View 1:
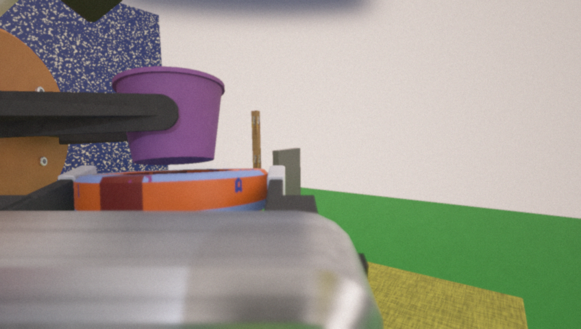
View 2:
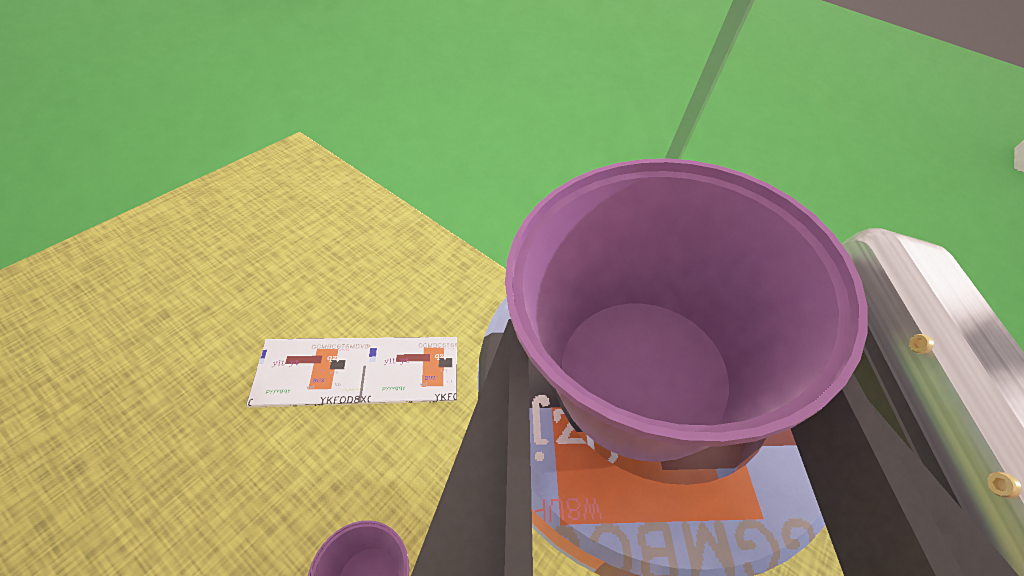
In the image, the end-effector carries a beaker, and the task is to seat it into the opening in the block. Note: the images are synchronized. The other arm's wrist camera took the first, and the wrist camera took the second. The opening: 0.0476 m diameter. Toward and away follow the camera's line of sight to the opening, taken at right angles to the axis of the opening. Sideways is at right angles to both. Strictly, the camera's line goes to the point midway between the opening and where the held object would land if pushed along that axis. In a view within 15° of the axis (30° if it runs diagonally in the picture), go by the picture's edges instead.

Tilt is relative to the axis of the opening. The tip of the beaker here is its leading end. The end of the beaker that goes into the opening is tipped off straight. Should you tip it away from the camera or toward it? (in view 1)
away

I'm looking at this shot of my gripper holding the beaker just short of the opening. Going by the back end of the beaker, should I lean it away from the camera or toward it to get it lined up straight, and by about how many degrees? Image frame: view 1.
Toward the camera, 5.8°

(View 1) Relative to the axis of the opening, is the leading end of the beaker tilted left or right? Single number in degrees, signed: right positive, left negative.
+0.9

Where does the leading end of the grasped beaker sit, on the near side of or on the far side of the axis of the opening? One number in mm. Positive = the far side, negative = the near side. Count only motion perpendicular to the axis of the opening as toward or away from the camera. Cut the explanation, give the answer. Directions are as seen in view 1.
+6.0
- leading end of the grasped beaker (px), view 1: (175, 161)
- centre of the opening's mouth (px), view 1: (179, 171)
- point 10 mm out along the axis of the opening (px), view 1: (178, 149)
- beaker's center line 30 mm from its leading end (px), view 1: (172, 98)
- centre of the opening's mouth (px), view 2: (659, 370)
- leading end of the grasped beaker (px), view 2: (642, 373)
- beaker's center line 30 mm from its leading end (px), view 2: (667, 290)
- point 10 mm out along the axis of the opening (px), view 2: (671, 347)
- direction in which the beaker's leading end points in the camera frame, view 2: [0.09, 0.59, 0.80]
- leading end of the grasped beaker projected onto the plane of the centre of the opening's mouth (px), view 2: (637, 383)
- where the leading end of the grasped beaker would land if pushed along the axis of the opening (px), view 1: (175, 171)

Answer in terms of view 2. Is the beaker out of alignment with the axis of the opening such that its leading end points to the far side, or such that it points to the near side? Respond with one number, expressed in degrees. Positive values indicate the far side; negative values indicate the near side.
+4.9

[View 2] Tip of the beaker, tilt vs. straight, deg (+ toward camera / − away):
-4.9°
